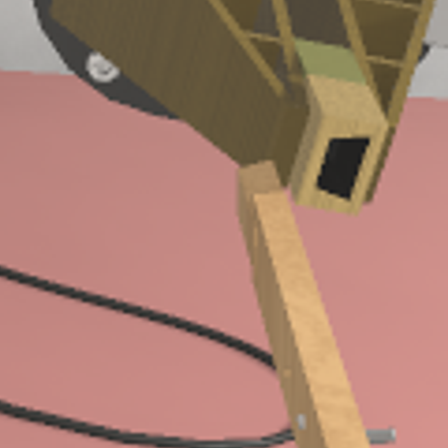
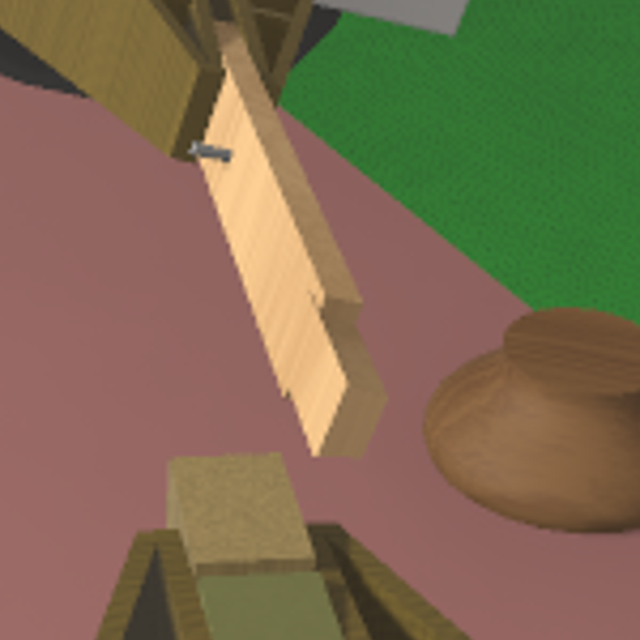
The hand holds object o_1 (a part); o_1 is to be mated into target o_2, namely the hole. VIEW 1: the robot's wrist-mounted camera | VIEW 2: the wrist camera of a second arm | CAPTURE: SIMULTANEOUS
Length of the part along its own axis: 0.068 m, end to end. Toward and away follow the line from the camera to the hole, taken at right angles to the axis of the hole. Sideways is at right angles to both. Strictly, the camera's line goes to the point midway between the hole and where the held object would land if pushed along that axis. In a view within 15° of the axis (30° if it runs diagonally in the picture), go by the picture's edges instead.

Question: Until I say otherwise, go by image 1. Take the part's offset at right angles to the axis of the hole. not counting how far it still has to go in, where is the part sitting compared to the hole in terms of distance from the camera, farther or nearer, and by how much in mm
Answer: nearer, 6 mm
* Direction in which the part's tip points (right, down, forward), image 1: [-0.04, -0.58, 0.81]
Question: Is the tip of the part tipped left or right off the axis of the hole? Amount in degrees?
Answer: 0.0°
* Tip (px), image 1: [254, 190]
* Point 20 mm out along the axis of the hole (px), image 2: [178, 367]
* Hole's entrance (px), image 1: [341, 166]
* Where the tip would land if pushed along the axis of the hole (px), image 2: [388, 512]
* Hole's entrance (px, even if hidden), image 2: [220, 521]
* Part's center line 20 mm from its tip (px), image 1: [282, 285]
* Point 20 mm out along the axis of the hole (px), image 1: [376, 252]
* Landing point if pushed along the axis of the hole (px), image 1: [241, 146]
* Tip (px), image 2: [353, 425]
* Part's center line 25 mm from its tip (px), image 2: [287, 261]
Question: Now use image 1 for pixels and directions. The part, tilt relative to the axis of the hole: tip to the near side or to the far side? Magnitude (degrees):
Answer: 0.0°
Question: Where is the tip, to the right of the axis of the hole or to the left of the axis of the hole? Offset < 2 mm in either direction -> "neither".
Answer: Left
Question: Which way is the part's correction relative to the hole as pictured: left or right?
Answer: Right
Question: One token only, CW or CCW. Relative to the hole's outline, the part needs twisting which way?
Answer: CW
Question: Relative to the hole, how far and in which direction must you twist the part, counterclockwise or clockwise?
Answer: Twist it 15.4° clockwise.
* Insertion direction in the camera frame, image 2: [0.04, 0.57, -0.82]
